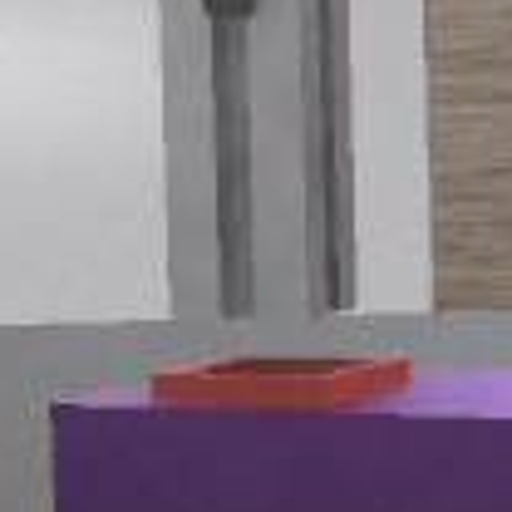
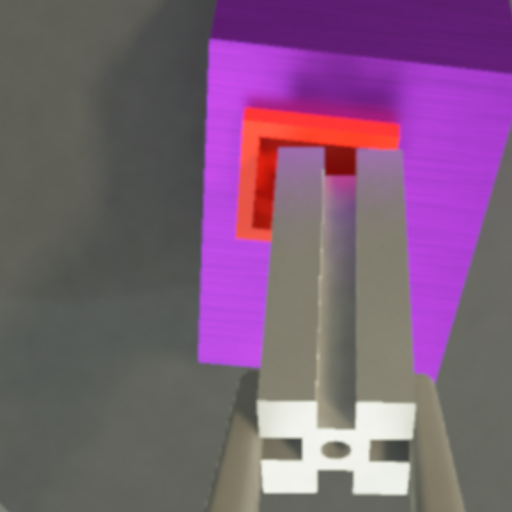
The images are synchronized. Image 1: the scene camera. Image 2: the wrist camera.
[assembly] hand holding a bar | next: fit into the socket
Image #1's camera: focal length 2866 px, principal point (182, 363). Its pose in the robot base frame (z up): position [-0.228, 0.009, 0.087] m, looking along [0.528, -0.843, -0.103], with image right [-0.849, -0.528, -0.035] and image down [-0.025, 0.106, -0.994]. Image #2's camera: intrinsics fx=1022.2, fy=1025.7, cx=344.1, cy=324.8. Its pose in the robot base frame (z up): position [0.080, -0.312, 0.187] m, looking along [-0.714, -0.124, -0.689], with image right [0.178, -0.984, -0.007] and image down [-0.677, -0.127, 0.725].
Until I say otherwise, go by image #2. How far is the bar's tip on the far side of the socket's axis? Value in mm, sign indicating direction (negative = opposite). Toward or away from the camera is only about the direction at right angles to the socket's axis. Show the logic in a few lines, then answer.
Image #2: tip at (339, 196), socket at (313, 190)
Image #1: tip at (265, 314), socket at (281, 365)
Let g be the gap along the axis, d the offset away from image #2's camera, and s the offset to the right in image #2
s ≈ 4.5 mm
In image #2 it looks 0.8 mm out along the axis: 0.63 g + 0.78 d - 0.02 s = 0.8
In image #1 it looks 7.0 mm out along the axis: 0.99 g - 0.04 d + 0.1 s = 7.0
Solving: g = 6.5 mm, d = -4.1 mm
Final answer: -4.1
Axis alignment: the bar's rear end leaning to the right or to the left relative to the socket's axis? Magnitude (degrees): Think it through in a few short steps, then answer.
Tip at (339, 196)
50 mm back along its center line: (336, 434)
If it were straight, that would be at (336, 434)
The difference has a component of 0.0 px to the right
At about 7.41 px/mm, that's 0.0 / 7.41 = 0.0 mm
Its rear end leans asin(0.0 / 50) = 0° that way
Final answer: 0°
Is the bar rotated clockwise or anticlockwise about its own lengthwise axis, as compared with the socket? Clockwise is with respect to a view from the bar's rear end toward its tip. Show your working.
Across its tip, its midline runs from (280, 195) to (399, 197)
Matched to the socket, that would run from (280, 190) to (398, 202)
So it's rolled about 6° anticlockwise
Final answer: anticlockwise
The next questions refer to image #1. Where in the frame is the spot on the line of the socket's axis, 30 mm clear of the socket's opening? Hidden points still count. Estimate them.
(274, 144)
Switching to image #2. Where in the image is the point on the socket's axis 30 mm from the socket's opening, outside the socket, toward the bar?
(308, 313)
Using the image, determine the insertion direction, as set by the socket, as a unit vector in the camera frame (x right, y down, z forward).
[0.01, -0.73, 0.69]
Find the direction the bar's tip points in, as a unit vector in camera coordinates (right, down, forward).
[0.01, -0.73, 0.69]
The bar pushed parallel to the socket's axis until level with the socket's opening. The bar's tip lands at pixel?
(340, 172)
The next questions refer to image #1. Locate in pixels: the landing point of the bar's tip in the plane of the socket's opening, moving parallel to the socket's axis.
(266, 361)
